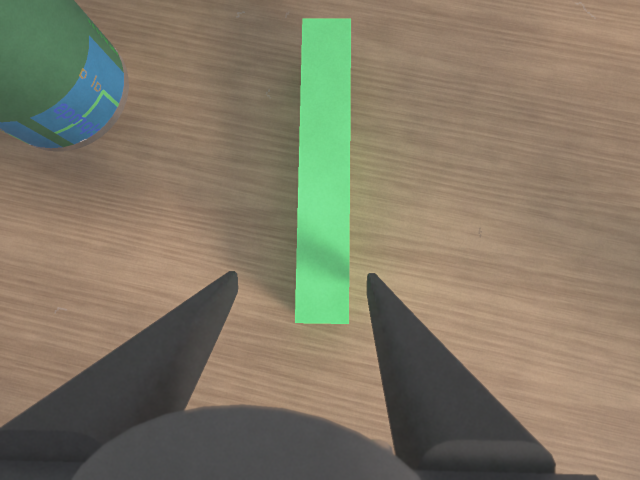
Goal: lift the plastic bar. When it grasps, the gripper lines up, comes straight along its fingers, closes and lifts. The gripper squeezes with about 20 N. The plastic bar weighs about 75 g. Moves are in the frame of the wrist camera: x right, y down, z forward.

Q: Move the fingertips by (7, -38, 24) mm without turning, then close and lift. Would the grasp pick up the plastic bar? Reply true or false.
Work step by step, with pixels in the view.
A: Open fingertips: (265, 190) and (377, 191)
Their height above the table: 18 mm
Way in: clear.
The fingers overlap it by 16 mm from their tips.
Width at the pads: 20 mm
Once gripped, the pads press on it head-on.
Weight: about 75 g
Center of mass: (324, 174)
The pads can hold that.
Answer: true
